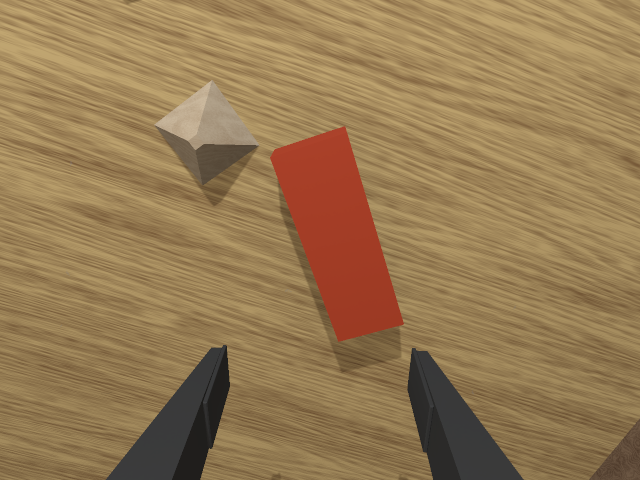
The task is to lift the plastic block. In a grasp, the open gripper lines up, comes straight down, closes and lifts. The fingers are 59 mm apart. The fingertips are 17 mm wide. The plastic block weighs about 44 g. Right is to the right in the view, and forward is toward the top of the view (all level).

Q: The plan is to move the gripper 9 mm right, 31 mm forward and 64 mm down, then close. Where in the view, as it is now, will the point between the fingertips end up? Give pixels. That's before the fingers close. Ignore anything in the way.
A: [342, 213]

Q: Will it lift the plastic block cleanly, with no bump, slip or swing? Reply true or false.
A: true

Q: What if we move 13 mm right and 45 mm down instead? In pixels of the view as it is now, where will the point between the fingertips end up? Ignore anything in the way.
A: [350, 298]

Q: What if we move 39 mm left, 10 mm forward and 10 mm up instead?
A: [188, 360]

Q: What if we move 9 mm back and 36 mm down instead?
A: [319, 327]

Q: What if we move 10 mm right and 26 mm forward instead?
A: [352, 297]

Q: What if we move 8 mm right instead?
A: [342, 367]

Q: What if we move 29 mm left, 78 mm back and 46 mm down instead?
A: [260, 434]

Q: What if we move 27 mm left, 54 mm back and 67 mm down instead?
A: [267, 367]
